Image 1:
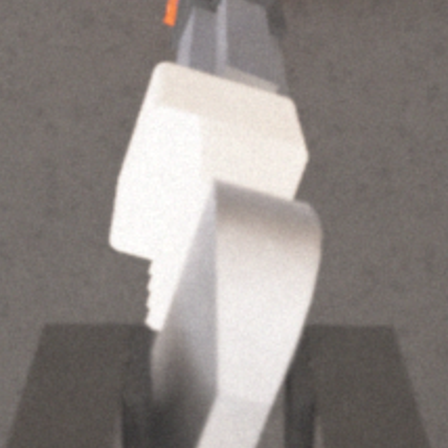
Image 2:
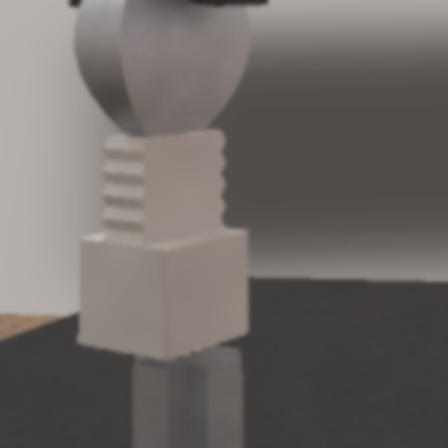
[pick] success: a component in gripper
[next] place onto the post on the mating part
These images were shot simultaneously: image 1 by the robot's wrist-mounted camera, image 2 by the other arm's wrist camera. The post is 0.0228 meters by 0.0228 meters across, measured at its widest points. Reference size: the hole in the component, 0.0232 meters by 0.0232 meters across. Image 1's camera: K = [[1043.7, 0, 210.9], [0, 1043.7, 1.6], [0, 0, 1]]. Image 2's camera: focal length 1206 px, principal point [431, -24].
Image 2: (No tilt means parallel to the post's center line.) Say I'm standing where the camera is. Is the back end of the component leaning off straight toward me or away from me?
Toward
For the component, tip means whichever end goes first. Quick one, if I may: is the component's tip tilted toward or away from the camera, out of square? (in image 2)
Away
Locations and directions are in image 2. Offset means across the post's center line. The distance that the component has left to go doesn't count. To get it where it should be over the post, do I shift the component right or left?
right
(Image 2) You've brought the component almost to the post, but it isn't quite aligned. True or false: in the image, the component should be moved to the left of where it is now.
False
